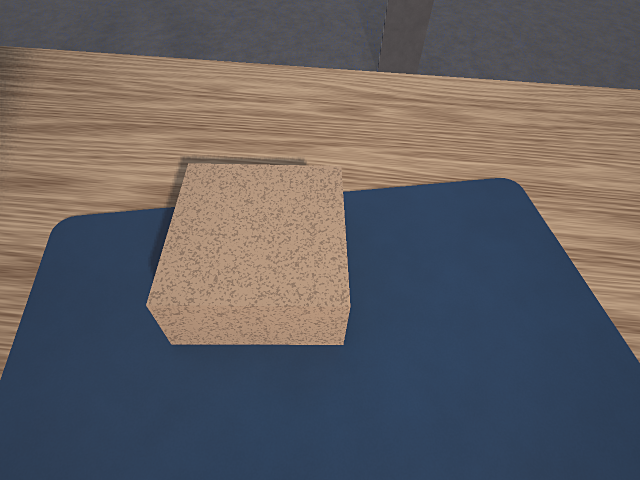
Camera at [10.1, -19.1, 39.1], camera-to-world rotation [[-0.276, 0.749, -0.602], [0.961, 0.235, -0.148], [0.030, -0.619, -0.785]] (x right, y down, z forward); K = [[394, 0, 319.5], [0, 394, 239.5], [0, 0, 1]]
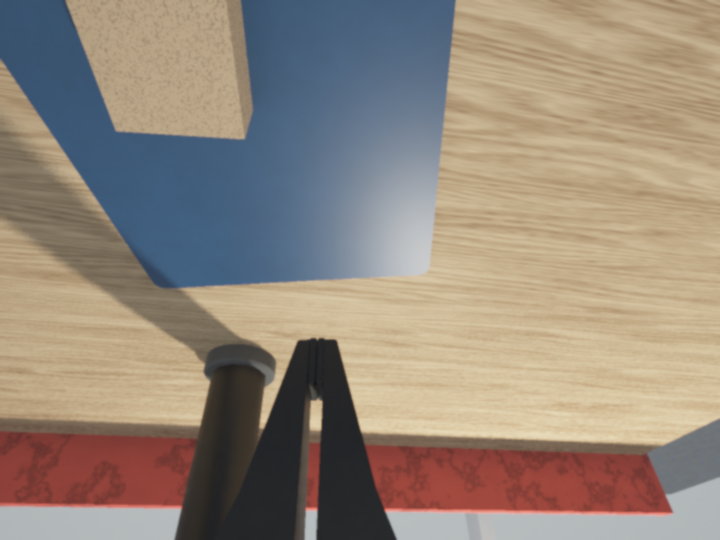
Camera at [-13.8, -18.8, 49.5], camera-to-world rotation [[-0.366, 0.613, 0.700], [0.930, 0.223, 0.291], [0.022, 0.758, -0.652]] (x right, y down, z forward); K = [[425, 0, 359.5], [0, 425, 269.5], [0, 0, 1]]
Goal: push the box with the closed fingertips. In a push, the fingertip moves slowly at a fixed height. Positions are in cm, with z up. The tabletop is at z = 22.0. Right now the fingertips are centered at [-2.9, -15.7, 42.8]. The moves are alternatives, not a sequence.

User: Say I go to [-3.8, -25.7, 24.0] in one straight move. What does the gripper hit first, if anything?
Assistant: The box

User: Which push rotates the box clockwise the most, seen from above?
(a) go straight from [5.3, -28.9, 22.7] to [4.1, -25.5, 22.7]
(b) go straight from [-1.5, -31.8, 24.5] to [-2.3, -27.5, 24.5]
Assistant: (b)

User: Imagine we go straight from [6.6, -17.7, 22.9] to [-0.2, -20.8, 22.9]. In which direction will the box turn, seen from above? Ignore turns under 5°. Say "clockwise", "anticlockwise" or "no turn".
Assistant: anticlockwise

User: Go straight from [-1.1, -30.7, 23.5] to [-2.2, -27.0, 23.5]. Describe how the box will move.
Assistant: It slides, and turns clockwise by about 20° (seen from above).

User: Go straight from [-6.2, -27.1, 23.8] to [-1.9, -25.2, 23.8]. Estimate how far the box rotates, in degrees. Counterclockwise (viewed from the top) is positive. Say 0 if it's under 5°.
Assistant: 0

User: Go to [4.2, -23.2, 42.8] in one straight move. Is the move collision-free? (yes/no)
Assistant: yes
